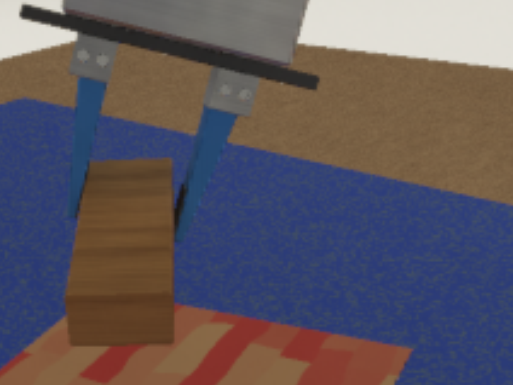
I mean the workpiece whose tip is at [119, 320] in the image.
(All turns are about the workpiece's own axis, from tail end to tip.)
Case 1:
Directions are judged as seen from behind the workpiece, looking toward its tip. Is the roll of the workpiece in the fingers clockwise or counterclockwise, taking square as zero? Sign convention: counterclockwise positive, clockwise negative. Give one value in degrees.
-17
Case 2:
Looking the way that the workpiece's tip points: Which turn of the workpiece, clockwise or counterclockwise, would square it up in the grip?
Counterclockwise
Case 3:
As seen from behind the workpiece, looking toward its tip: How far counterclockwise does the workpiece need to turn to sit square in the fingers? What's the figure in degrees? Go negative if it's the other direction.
17
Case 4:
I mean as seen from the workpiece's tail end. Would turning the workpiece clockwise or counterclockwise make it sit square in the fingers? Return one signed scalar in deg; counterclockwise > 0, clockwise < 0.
17
